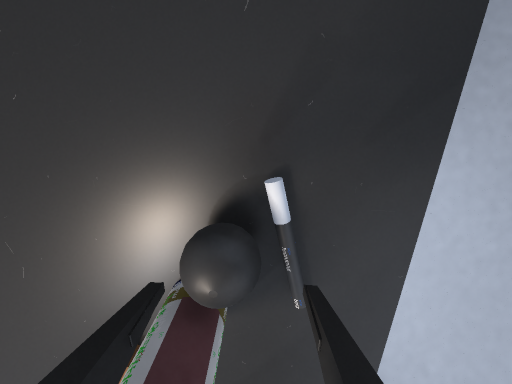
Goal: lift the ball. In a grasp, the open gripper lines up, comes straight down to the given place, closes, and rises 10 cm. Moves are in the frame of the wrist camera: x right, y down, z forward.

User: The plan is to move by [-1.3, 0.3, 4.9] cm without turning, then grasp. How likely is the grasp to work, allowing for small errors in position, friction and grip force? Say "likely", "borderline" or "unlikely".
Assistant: borderline

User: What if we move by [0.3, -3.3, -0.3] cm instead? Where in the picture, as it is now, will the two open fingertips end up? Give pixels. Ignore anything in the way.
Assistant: [167, 226] and [309, 229]

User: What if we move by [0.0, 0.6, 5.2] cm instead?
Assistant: [193, 264] and [287, 265]

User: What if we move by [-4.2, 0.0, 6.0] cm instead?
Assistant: [147, 253] and [236, 254]

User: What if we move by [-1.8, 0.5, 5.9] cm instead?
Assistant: [175, 258] and [265, 260]

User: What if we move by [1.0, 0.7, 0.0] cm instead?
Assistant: [183, 299] and [321, 302]

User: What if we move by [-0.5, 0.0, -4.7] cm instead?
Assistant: [76, 359] and [321, 364]

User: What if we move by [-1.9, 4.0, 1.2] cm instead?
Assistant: [143, 342] and [267, 344]

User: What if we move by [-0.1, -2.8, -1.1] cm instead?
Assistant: [152, 241] and [306, 243]
